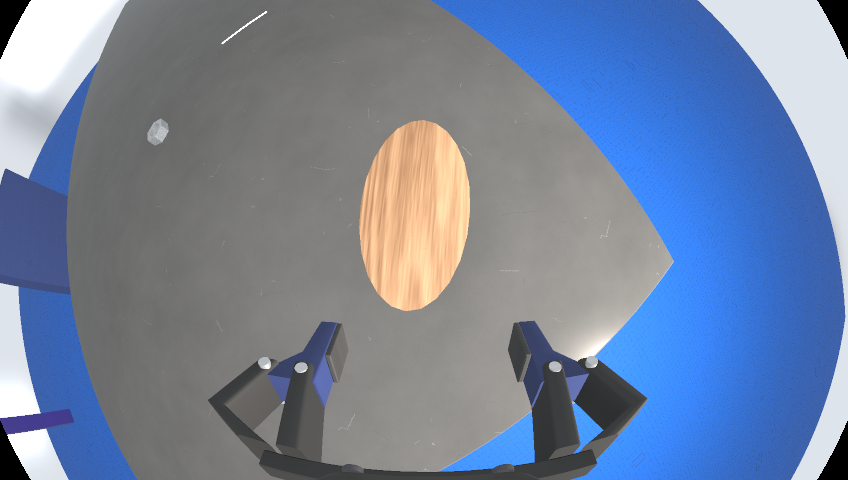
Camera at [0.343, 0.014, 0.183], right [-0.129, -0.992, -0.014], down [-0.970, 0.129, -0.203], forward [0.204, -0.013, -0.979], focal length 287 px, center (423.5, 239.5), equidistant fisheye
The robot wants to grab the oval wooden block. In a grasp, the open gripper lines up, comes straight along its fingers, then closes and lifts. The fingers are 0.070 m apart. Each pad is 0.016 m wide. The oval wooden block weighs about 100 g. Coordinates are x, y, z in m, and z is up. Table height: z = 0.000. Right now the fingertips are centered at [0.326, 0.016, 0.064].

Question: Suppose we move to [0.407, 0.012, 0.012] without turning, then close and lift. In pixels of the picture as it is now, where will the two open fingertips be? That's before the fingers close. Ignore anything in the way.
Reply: [363, 197] and [472, 196]

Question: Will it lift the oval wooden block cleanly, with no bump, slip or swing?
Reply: Yes

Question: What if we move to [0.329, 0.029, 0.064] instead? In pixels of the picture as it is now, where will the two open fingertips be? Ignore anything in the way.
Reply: [317, 332] and [480, 335]

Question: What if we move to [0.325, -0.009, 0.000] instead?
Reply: [412, 321] and [519, 318]

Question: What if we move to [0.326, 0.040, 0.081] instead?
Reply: [277, 344] and [459, 353]

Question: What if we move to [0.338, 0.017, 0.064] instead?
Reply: [339, 309] and [503, 309]
